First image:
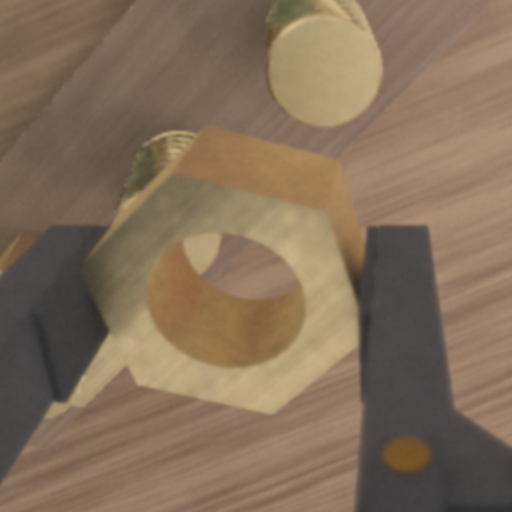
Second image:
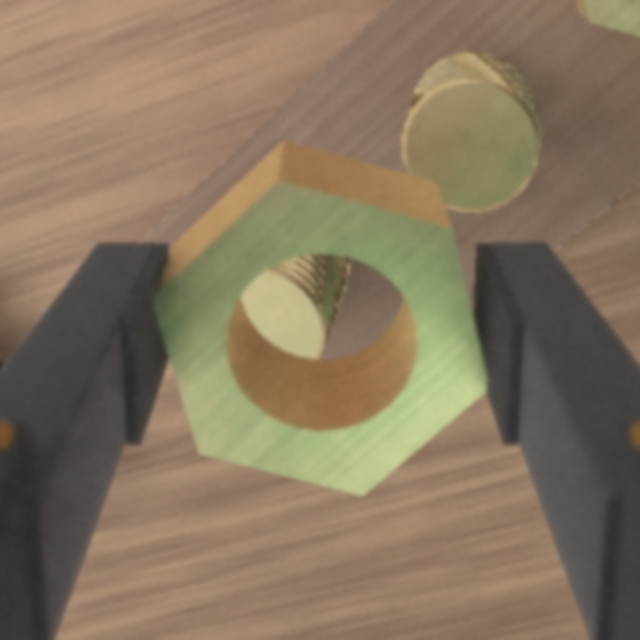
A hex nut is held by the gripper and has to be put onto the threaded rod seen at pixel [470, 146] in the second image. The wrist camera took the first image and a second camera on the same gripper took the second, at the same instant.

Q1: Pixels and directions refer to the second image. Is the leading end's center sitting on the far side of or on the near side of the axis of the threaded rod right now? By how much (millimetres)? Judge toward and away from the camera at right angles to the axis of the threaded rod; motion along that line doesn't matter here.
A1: 19 mm to the far side
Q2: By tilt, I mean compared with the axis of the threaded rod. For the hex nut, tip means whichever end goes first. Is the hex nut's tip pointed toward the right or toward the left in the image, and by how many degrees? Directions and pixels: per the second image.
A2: Toward the left, 9°
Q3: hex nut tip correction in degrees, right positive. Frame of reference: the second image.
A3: 9
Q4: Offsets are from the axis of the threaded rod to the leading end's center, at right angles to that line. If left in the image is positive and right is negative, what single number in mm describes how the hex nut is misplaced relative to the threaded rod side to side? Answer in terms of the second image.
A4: +17 mm
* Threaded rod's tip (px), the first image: [163, 240]
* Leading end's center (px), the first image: [251, 240]
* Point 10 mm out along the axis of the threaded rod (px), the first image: [157, 264]
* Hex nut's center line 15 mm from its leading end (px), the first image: [233, 285]
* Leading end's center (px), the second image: [322, 282]
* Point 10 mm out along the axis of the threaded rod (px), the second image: [470, 160]
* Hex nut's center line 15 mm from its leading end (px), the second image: [322, 326]
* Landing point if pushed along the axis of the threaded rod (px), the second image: [346, 224]
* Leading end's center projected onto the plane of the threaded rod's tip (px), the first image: [256, 173]
